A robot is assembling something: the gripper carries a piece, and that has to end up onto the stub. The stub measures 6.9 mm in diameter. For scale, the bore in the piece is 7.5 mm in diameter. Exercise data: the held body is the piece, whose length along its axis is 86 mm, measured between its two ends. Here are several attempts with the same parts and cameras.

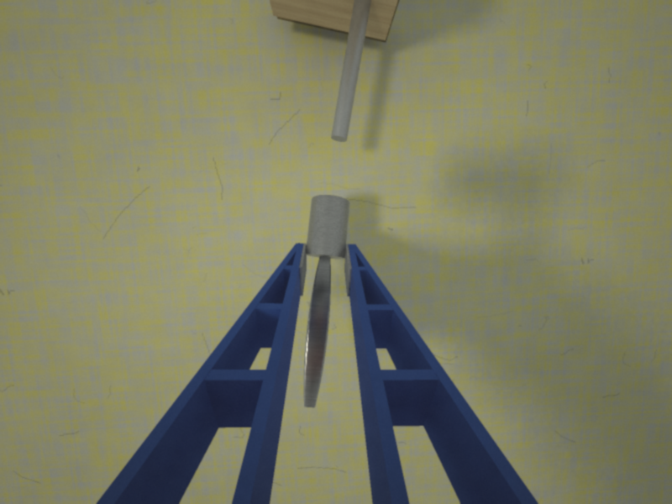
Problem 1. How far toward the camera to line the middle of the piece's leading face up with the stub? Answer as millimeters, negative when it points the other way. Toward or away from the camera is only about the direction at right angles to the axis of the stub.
1.0
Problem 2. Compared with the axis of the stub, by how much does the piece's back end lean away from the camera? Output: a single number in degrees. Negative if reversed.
-11.3
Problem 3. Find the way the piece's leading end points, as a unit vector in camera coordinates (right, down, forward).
[0.10, -0.99, 0.10]

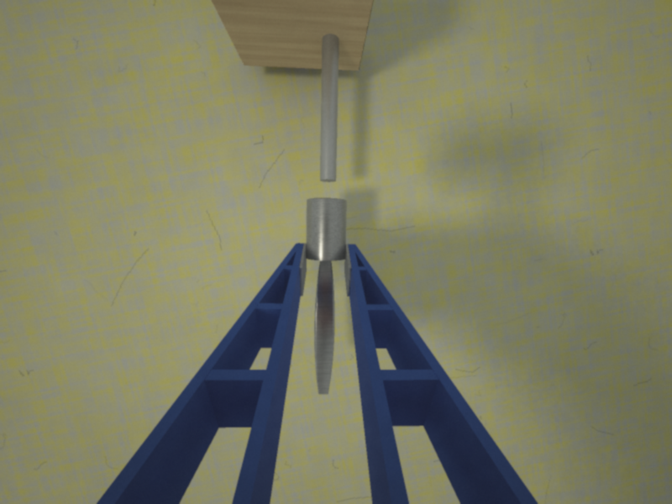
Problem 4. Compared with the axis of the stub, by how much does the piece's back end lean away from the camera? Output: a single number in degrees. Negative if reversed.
0.0
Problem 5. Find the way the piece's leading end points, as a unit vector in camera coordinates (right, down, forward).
[0.02, -1.00, -0.09]

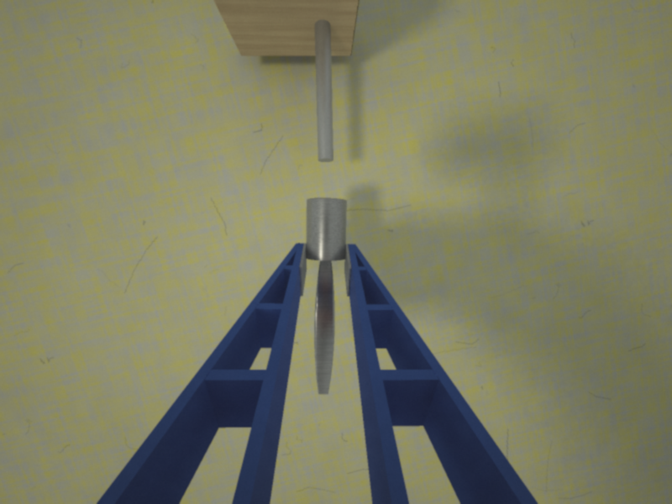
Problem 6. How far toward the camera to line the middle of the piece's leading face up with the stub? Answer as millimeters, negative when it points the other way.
-8.4
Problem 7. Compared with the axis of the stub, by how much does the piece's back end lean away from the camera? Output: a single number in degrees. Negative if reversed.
-0.3
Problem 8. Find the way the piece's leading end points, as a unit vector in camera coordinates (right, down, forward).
[0.02, -1.00, -0.09]
